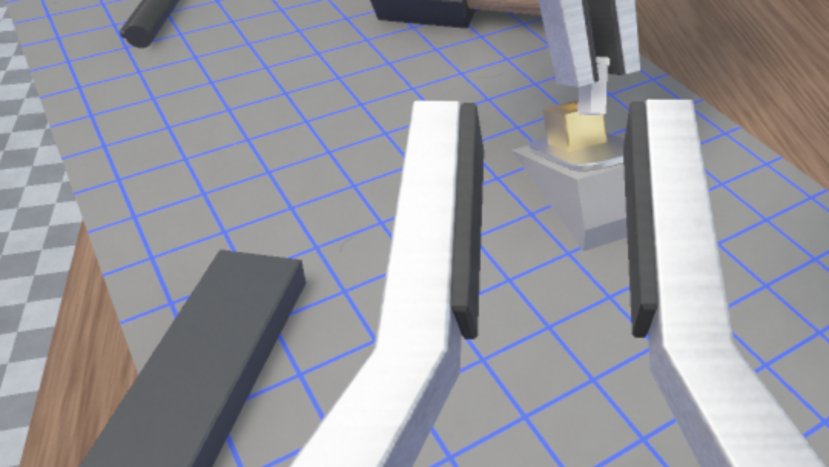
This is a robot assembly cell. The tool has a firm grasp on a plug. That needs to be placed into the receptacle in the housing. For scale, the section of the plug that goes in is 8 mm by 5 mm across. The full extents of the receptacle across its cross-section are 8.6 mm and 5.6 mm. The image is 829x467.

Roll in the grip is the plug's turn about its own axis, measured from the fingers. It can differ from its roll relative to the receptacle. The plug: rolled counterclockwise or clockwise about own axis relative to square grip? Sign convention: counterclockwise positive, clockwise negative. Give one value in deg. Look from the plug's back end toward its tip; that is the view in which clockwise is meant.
-4
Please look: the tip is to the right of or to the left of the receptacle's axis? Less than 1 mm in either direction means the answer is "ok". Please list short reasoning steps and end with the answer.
Tip at (591, 114), receptacle at (571, 107)
Gap along the axis ≈ 2.8 mm
Pushed straight in, it lands at (593, 123)
Its miss has a component of 18.5 px right
Scale that way ≈ 3.2 px/mm
Offset = 18.5 / 3.2 = 5.8 mm
Answer: right
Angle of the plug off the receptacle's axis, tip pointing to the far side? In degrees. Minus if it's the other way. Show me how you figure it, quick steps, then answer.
If it were straight, the plug would be seen about 78° from end-on
It's seen about 93° from end-on
Its back end leans 93 - 78 = 15° to the far side, so its tip points to the near side
Answer: -15
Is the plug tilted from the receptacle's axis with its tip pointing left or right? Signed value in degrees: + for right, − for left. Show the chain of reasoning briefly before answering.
Tip at (591, 114)
10 mm back along its center line: (592, 80)
If it were straight, that would be at (586, 81)
The difference has a component of 6.3 px right
At about 3.4 px/mm, that's 6.3 / 3.4 = 1.9 mm
Its back end leans asin(1.9 / 10) = 11° that way, so its tip points left
Answer: -11
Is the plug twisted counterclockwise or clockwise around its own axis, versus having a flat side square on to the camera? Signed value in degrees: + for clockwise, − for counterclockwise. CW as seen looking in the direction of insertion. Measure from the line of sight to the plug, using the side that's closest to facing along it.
-28
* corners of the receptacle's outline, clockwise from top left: (558, 107), (573, 103), (584, 106), (569, 110)
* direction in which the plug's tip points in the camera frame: [-0.03, 1.00, -0.02]
